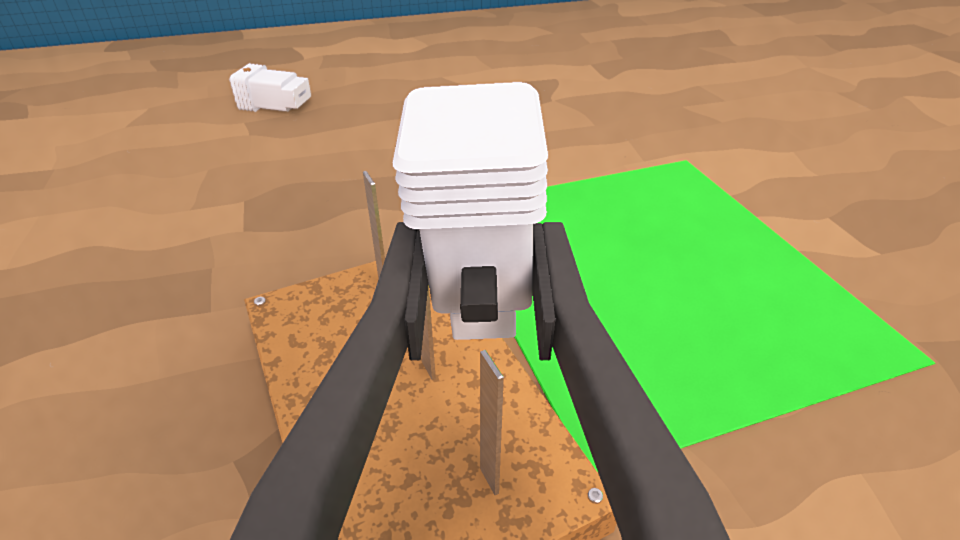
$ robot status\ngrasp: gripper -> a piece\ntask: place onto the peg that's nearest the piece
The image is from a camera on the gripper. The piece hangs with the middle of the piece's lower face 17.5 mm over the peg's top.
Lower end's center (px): (484, 302)
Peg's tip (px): (491, 363)
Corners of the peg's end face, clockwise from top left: (480, 350), (485, 348), (503, 376), (498, 378)
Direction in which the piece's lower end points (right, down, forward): [0.06, 0.72, 0.69]
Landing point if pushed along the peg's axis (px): (483, 355)
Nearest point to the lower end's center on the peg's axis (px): (492, 309)
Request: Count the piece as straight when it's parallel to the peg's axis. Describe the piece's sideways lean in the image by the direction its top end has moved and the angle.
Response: Left, 3°
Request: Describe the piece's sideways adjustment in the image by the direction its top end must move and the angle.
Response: Right, 3°
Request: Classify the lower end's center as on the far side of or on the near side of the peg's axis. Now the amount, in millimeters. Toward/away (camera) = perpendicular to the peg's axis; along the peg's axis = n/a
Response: 2.3 mm to the far side
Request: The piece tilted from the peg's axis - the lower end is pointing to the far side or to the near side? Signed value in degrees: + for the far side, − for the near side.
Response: 3
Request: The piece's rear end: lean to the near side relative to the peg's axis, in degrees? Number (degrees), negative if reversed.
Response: 3
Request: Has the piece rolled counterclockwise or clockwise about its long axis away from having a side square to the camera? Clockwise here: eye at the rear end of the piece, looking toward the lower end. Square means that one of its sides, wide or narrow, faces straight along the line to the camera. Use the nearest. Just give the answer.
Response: Clockwise
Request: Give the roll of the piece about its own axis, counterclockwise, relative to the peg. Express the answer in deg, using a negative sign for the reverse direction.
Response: -26
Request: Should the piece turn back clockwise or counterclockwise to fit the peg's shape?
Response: counterclockwise
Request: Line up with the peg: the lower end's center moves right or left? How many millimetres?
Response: 1.9 mm right
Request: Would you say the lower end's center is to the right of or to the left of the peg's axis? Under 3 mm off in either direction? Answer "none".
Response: none
